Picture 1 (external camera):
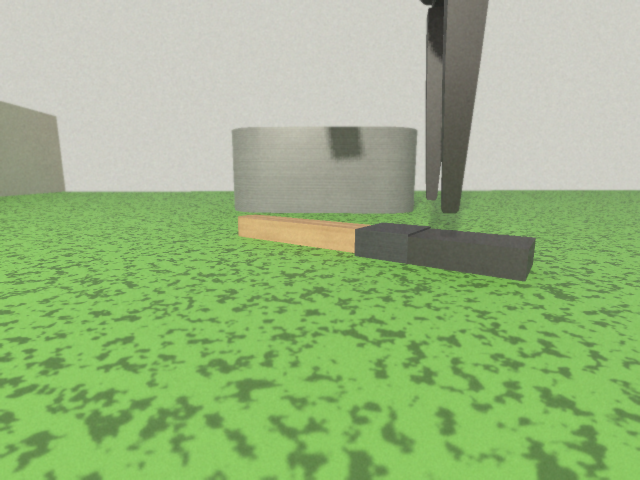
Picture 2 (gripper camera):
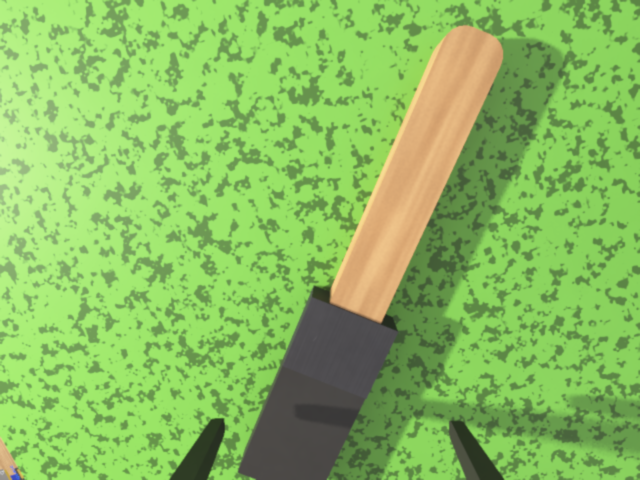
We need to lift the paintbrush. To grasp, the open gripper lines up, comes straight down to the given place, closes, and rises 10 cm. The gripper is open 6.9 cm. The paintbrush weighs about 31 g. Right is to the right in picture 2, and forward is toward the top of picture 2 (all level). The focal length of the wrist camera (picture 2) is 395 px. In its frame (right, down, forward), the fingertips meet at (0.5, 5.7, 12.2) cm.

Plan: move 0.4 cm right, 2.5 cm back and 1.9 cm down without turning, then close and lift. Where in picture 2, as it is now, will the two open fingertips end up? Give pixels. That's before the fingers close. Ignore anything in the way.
(252, 451) and (440, 454)

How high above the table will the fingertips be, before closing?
0.5 cm

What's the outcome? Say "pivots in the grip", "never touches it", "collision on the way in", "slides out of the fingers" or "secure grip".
collision on the way in

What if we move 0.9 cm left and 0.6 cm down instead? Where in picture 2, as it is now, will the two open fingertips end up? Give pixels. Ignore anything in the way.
(202, 412) and (416, 414)

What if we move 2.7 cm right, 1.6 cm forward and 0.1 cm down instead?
(310, 377) and (541, 378)

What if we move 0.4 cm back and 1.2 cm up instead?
(214, 463) and (460, 467)

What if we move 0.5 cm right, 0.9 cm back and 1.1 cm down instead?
(248, 427) and (452, 430)

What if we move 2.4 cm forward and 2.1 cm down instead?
(237, 325) and (435, 325)

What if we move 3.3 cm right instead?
(331, 426) and (559, 429)
